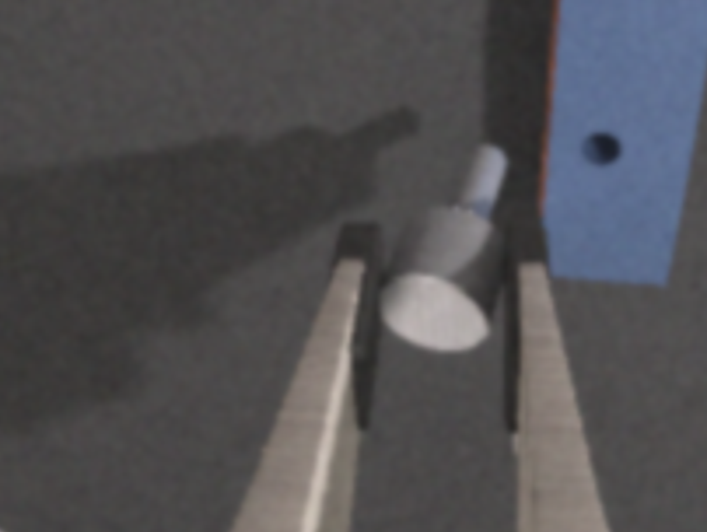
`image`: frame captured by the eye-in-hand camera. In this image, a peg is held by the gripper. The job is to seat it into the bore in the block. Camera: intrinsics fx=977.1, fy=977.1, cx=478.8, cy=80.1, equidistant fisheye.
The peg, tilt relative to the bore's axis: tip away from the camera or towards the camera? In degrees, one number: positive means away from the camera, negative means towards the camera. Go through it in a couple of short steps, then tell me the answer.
Tip at (487, 156)
30 mm back along its center line: (445, 275)
If it were straight, that would be at (467, 264)
The difference has a component of 15.7 px away from the camera
At about 4.33 px/mm, that's 15.7 / 4.33 = 3.6 mm
Its rear end leans asin(3.6 / 30) = 7° that way, so its tip points towards the camera
Final answer: -7

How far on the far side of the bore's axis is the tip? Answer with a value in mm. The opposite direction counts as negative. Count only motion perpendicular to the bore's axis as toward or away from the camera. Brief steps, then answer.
Tip at (487, 156), bore at (601, 149)
Gap along the axis ≈ 6.8 mm
Pushed straight in, it lands at (491, 136)
Its miss has a component of 2.1 px towards the camera
Scale that way ≈ 4.17 px/mm
Offset = 2.1 / 4.17 = 0.5 mm
Final answer: -0.5

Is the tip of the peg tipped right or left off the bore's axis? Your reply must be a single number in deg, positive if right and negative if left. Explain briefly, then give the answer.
Tip at (487, 156)
30 mm back along its center line: (445, 275)
If it were straight, that would be at (467, 264)
The difference has a component of 22.1 px left
At about 6.0 px/mm, that's 22.1 / 6.0 = 3.7 mm
Its rear end leans asin(3.7 / 30) = 7° that way, so its tip points right
Final answer: 7

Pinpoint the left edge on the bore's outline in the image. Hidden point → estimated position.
(580, 147)

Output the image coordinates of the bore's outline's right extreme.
(621, 151)

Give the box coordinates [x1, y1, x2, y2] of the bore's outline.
[580, 132, 621, 165]

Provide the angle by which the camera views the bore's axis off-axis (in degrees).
36

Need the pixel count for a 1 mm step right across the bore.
5.1

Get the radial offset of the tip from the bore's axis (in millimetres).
21.6
